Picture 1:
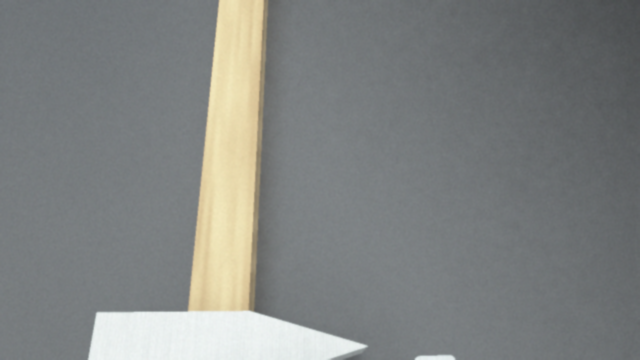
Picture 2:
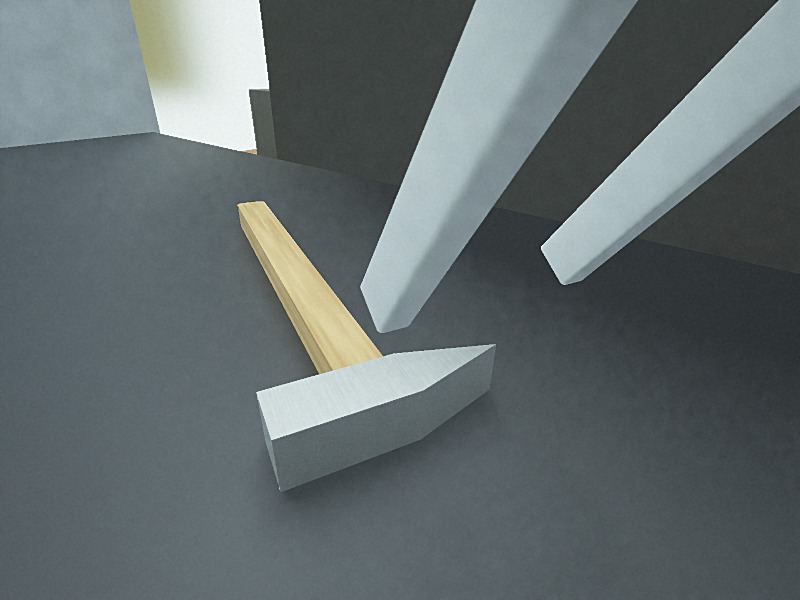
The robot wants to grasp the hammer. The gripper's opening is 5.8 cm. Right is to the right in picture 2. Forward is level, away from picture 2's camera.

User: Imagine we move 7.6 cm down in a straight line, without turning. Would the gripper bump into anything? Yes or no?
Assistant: Yes
